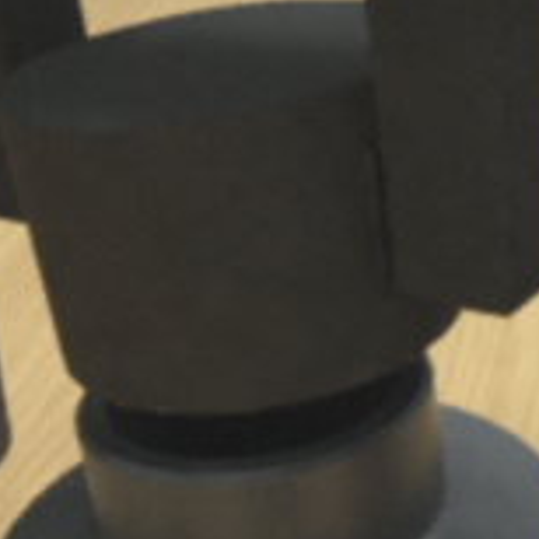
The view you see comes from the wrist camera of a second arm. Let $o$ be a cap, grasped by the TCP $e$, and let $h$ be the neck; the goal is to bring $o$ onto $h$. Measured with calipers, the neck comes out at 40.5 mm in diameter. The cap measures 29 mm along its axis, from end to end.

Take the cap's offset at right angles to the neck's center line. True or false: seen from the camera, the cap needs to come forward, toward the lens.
True
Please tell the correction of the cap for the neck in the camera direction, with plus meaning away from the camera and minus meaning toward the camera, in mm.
-2.2 mm
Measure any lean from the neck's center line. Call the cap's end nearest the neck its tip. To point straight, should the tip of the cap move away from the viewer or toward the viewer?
away
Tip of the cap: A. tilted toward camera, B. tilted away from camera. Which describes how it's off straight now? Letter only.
A
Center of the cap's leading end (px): (264, 319)
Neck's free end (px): (253, 382)
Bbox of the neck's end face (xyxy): [79, 307, 426, 473]
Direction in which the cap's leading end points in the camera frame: [0.13, 0.84, 0.53]
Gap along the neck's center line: 0.64 cm
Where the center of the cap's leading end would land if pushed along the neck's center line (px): (273, 370)
